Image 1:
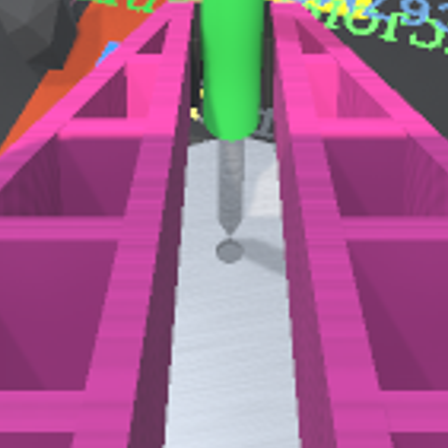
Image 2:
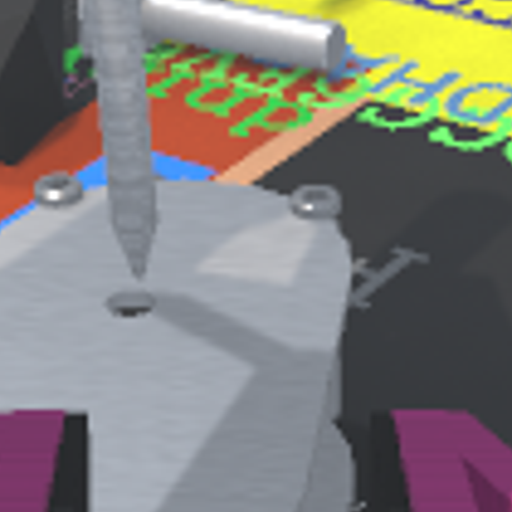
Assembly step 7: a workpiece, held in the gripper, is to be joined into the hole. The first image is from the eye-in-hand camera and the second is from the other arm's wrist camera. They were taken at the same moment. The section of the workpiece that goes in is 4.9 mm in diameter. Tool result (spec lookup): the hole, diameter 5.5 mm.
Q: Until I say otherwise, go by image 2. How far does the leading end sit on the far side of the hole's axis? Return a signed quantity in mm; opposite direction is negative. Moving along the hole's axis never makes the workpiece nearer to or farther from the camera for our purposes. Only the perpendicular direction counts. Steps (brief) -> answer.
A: Image 2: leading end at (139, 279), hole at (131, 302)
Image 1: leading end at (229, 235), hole at (229, 251)
Let g be the gap along the axis, d the offset away from image 2's camera, and s the offset to the right in image 2
s ≈ 1.0 mm
In image 2 it looks 2.4 mm out along the axis: 0.86 g + 0.51 d = 2.4
In image 1 it looks 2.9 mm out along the axis: 0.54 g + 0.78 d + 0.31 s = 2.9
Solving: g = 1.4 mm, d = 2.4 mm
Final answer: +2.4

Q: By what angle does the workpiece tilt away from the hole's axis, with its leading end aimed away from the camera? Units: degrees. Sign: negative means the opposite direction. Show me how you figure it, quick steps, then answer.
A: If it were straight, the workpiece would be seen about 60° from end-on
It's seen about 54° from end-on
Its rear end leans 60 - 54 = 6° nearer to the camera, so its leading end points further from the camera
Final answer: +6
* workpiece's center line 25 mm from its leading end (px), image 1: (230, 166)
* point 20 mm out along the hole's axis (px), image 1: (229, 188)
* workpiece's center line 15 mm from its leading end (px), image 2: (128, 159)
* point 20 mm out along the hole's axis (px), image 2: (121, 132)
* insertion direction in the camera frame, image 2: [0.03, 0.89, 0.46]
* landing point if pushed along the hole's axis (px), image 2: (140, 290)
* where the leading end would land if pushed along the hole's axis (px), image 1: (229, 239)

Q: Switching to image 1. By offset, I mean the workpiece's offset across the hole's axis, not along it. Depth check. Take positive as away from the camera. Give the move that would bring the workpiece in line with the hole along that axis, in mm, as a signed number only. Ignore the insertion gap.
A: -2.6
